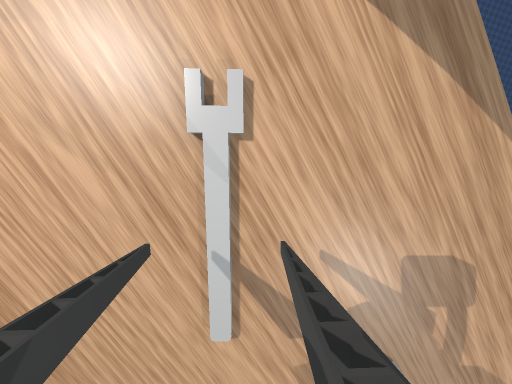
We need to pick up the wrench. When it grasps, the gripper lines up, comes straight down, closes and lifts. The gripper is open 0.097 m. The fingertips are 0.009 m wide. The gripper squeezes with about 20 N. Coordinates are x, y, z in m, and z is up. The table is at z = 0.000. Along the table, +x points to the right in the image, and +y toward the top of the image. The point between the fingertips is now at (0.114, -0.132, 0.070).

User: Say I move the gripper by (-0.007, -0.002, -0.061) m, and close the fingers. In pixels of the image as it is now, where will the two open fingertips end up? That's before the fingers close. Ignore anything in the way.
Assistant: (170, 224) and (265, 222)

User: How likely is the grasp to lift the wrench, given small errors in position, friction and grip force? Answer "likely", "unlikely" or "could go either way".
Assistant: likely
